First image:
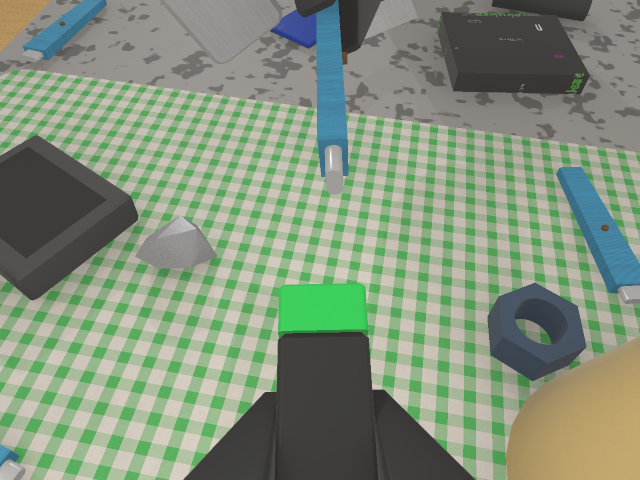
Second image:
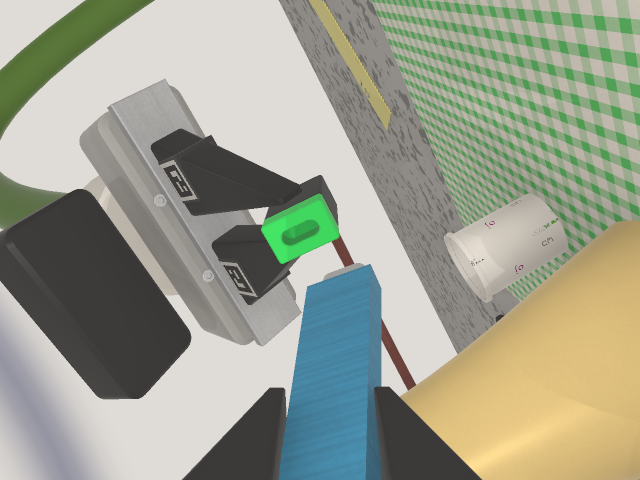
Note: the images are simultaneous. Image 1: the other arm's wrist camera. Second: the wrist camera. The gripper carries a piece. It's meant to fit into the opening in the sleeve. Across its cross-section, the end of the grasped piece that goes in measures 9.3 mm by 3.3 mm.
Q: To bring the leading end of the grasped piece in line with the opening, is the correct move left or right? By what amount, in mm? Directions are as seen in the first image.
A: left, 2.6 mm
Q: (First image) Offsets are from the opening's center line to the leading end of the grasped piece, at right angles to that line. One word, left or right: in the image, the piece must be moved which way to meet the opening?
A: left
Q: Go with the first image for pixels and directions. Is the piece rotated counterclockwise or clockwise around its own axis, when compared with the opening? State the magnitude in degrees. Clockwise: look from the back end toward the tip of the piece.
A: clockwise, 2.9°
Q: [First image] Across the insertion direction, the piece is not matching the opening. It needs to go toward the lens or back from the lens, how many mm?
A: Toward the lens, 10.3 mm.
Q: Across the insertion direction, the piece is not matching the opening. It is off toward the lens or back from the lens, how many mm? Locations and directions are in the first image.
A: Back from the lens, 10.3 mm.
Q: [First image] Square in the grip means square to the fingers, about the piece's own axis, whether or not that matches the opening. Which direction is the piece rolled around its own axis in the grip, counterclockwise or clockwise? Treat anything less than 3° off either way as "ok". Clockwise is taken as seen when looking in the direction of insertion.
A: counterclockwise
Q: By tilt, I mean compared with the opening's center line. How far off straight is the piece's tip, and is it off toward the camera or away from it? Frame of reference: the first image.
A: 4.5°, away from the camera
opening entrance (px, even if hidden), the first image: (322, 307)
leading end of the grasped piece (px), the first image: (334, 183)
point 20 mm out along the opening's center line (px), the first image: (320, 194)
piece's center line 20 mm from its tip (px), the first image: (331, 100)
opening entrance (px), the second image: (300, 233)
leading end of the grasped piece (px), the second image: (345, 274)
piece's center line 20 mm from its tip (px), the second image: (340, 329)
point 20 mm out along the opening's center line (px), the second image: (296, 264)
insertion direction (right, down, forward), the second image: [0.01, -0.36, 0.93]
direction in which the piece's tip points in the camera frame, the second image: [0.08, -0.39, 0.92]
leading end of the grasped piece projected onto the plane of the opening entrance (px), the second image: (340, 225)
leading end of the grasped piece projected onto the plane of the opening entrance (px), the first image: (340, 330)
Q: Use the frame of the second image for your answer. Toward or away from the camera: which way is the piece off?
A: Toward the camera
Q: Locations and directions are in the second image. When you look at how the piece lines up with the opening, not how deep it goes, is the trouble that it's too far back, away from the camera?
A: No
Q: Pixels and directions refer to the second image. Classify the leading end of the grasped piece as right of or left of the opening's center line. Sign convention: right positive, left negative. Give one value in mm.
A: 10.4
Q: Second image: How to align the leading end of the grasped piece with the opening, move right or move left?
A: left
